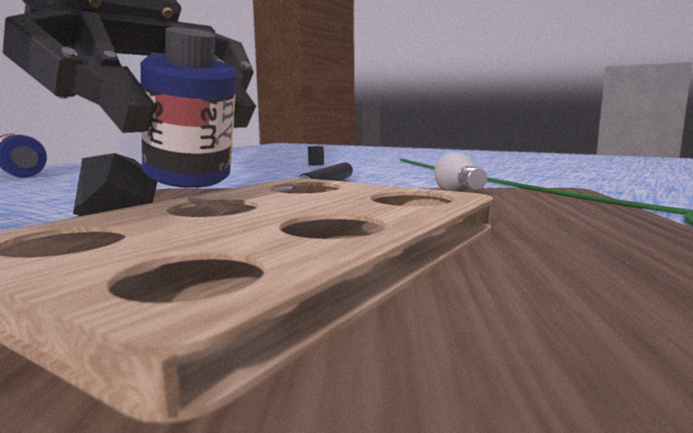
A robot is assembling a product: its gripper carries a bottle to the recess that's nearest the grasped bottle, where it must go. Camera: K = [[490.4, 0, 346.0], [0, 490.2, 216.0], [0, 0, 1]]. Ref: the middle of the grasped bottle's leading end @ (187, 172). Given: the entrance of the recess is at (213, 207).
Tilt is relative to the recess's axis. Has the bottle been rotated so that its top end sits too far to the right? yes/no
yes
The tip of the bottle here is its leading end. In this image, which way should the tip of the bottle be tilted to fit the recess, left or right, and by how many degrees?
Right, 6 degrees
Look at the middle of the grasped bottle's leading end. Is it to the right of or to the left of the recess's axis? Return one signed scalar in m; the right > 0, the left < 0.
-0.0100
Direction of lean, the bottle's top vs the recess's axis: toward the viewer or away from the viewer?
Toward
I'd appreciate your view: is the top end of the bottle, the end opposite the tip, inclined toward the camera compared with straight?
Yes
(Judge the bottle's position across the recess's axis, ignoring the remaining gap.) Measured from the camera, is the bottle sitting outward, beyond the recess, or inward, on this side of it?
Outward
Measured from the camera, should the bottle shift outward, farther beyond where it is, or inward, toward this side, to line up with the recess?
Inward
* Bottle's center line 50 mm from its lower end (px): (190, 58)
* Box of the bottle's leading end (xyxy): [147, 158, 225, 187]
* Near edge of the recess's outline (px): (215, 216)
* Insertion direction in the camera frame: [0.01, 0.98, 0.22]
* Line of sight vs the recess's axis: 79°
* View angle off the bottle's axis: 67°
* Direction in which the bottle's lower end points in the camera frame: [-0.16, 0.89, 0.43]
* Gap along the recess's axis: 0.0143 m
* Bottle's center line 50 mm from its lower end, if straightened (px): (177, 56)
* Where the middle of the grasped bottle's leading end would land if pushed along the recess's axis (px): (189, 203)
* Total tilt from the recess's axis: 17°
